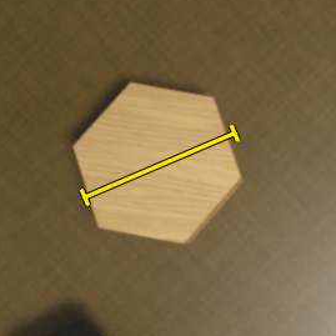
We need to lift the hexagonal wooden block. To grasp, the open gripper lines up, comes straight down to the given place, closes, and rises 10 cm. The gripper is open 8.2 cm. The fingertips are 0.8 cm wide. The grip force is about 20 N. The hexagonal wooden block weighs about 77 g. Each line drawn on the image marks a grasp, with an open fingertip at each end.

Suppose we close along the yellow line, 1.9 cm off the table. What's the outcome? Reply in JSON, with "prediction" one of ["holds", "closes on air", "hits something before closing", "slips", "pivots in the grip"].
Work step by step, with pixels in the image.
Open fingertips: (84, 197) and (234, 133)
Way in: clear.
The fingers overlap it by 0.9 cm from their tips.
Width at the pads: 7.3 cm
Once gripped, the pads press on it head-on.
Weight: about 77 g
Center of mass: (161, 164), 0.1 cm horizontally from the middle of where it's gripped
The pads can hold that.
Answer: {"prediction": "holds"}
